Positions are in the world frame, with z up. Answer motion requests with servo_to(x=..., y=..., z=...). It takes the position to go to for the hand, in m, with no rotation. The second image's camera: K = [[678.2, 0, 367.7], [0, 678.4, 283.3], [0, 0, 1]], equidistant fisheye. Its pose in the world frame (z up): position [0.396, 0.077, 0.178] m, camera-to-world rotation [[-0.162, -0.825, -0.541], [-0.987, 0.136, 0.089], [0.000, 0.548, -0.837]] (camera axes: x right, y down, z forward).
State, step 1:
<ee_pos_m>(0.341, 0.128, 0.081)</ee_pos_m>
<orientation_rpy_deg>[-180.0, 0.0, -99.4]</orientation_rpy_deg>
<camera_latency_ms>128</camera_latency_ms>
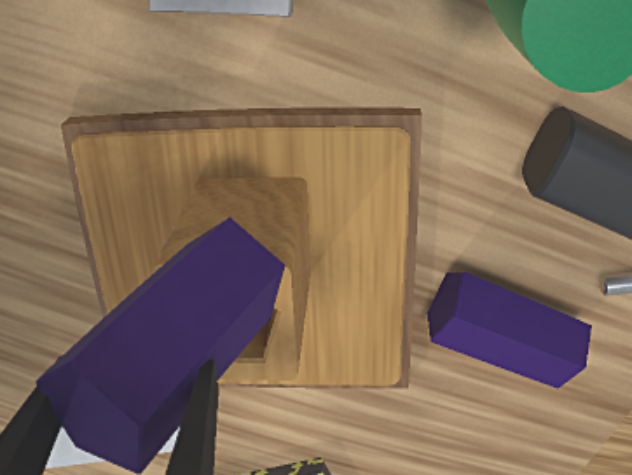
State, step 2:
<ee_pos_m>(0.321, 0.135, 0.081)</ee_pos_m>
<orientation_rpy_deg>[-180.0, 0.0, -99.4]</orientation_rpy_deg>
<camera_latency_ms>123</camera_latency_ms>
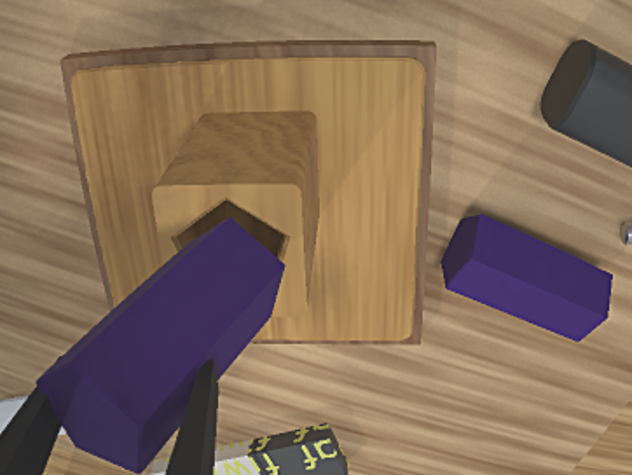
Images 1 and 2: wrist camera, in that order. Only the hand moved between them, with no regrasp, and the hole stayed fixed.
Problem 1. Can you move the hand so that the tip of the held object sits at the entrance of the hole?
servo_to(x=0.321, y=0.138, z=0.074)

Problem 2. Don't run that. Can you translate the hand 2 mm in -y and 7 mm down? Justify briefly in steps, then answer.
Now at (0.321, 0.135, 0.081)
Move by (0.000, -0.002, -0.007)
x: 0.321 + 0.000 = 0.321
y: 0.135 - 0.002 = 0.133
z: 0.081 - 0.007 = 0.074
So: servo_to(x=0.321, y=0.133, z=0.074)
